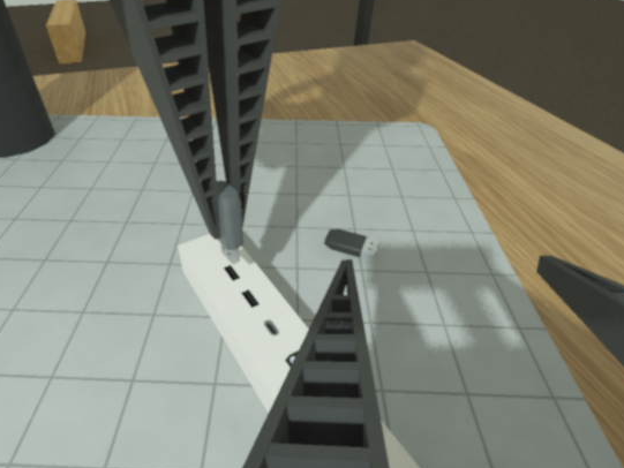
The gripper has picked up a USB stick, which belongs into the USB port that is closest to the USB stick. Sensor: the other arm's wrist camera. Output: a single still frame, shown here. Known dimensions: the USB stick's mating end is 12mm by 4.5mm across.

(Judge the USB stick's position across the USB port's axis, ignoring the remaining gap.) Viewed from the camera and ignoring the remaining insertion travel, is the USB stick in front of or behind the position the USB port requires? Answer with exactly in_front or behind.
in_front

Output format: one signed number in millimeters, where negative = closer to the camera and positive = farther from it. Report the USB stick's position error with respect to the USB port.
-4.9

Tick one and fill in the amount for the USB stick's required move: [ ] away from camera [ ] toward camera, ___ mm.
Away from camera, 4.9 mm
